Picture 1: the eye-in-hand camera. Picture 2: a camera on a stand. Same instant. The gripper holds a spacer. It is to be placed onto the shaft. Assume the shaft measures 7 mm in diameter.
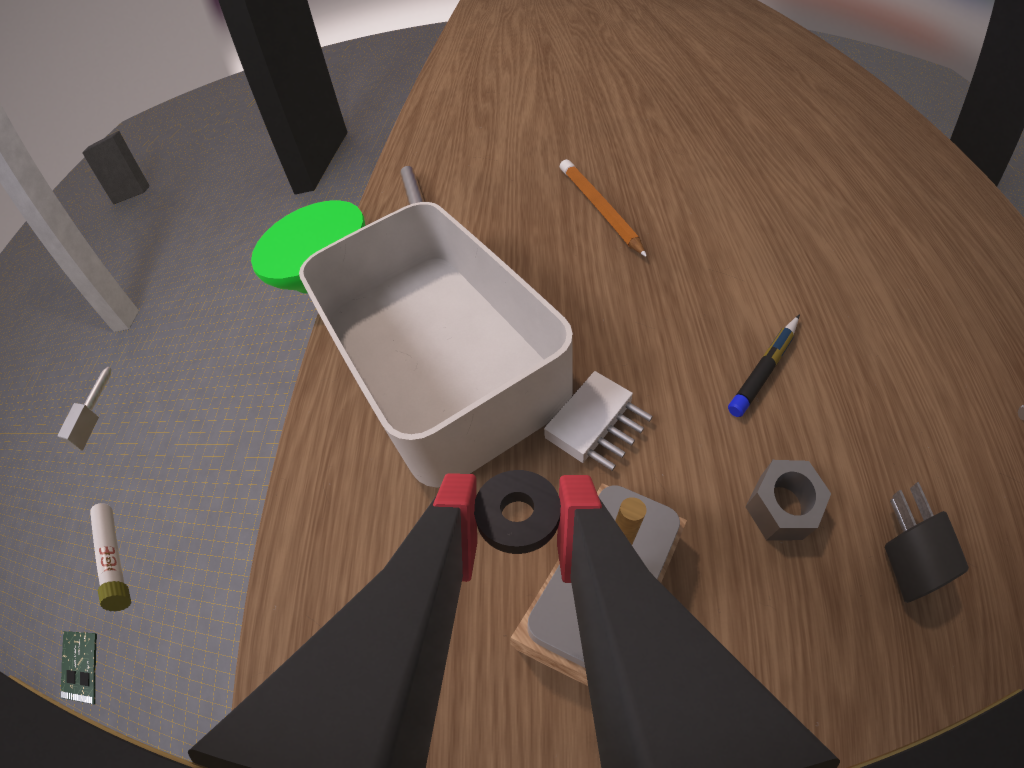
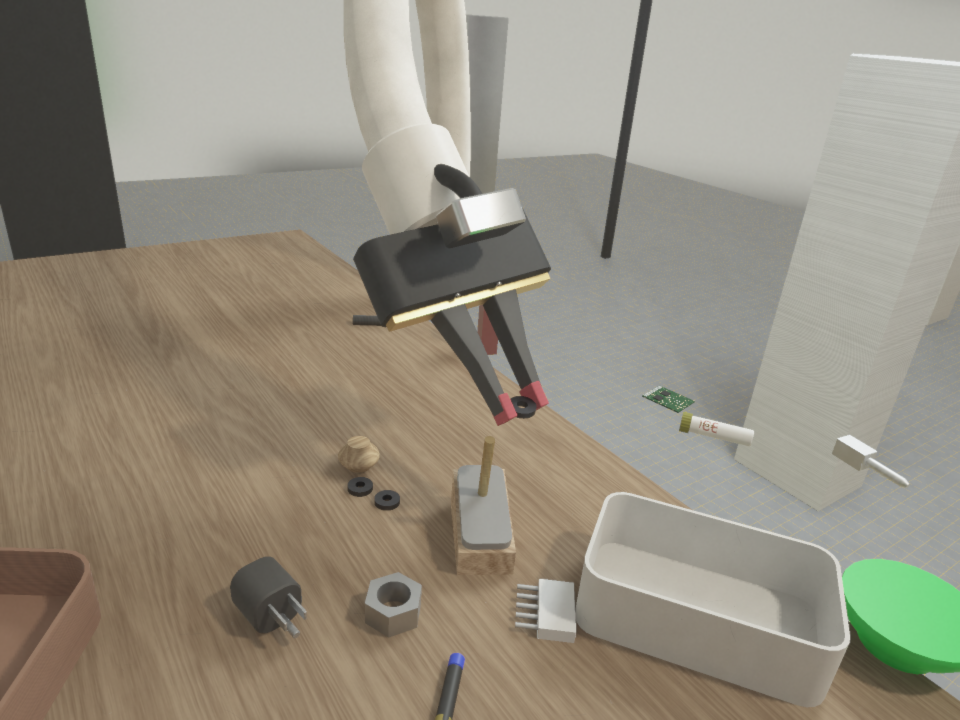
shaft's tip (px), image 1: [633, 508]
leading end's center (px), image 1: [517, 515]
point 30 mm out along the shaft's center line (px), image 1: [660, 434]
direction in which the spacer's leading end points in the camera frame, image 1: [0.05, 0.66, 0.75]
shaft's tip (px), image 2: [489, 439]
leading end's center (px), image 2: [521, 409]
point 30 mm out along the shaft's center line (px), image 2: [494, 405]
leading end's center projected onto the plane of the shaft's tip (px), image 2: [519, 418]
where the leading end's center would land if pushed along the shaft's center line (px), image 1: [517, 532]
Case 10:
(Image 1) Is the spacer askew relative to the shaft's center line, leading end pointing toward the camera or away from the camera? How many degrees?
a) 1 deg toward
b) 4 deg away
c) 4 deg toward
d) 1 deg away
b
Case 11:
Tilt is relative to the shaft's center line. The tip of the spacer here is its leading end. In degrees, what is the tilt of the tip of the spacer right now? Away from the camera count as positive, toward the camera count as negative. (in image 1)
+4°
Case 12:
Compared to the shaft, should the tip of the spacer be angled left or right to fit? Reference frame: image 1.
Left.
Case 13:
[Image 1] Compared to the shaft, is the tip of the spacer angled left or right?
Right.
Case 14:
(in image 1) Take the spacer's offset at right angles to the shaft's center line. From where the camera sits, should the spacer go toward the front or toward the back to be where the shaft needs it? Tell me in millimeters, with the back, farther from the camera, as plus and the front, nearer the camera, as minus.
+14 mm
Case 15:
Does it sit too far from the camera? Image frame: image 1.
No.
